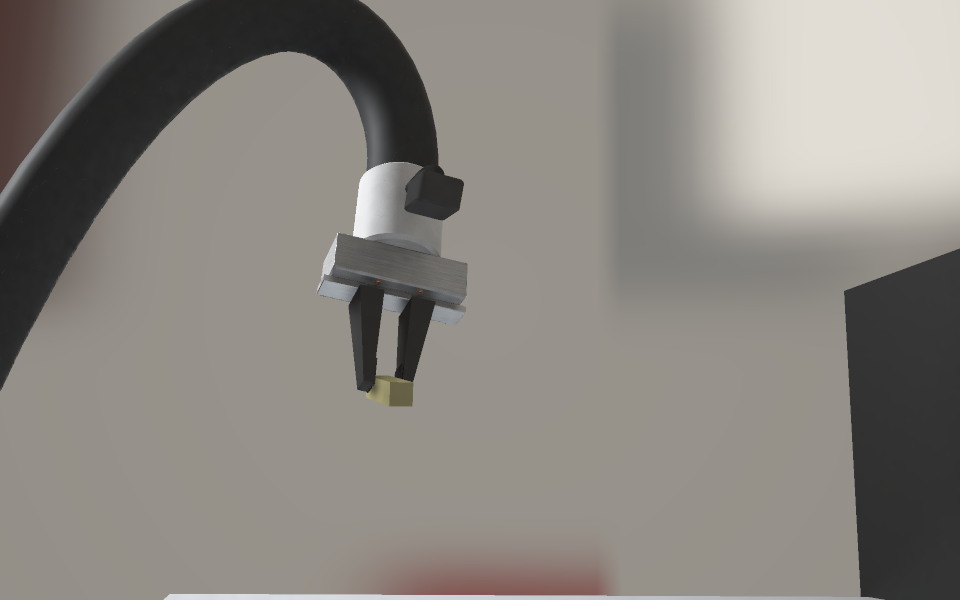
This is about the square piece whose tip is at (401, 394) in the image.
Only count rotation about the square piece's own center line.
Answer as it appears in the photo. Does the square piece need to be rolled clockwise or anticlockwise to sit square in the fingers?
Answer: clockwise
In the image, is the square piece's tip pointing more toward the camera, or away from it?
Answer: toward
